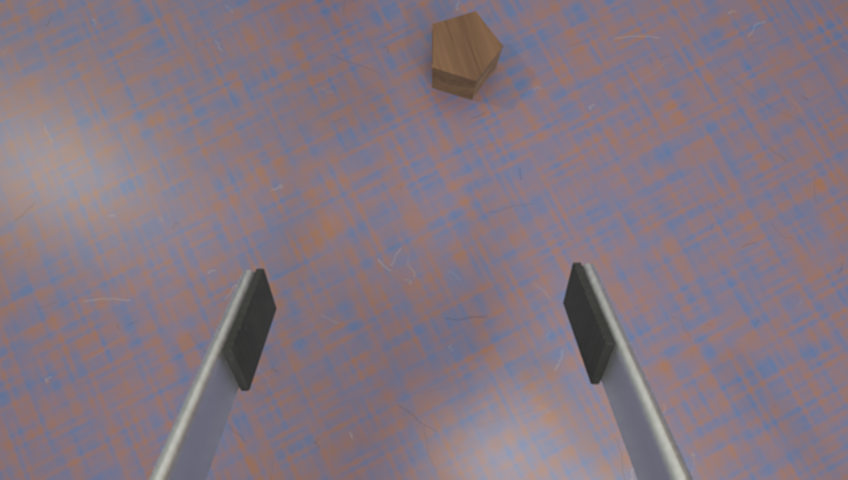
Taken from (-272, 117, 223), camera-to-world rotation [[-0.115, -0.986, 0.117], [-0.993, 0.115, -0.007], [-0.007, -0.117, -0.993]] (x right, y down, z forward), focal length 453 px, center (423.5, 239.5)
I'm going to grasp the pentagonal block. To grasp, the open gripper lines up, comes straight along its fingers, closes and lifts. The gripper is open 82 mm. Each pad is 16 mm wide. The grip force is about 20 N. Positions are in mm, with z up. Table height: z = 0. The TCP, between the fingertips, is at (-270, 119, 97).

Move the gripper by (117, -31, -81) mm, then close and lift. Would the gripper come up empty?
No.

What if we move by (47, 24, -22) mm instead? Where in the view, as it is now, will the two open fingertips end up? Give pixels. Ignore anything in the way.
(213, 158) and (456, 152)

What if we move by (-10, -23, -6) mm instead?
(359, 315) and (645, 309)

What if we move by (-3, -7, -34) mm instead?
(324, 296) and (558, 292)

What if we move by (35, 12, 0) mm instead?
(219, 170) and (505, 164)

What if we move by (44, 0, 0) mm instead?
(260, 135) and (544, 129)

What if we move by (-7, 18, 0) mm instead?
(206, 321) and (504, 315)

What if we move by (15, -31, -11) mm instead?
(381, 228) and (650, 223)

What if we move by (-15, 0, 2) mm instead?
(272, 342) and (577, 336)
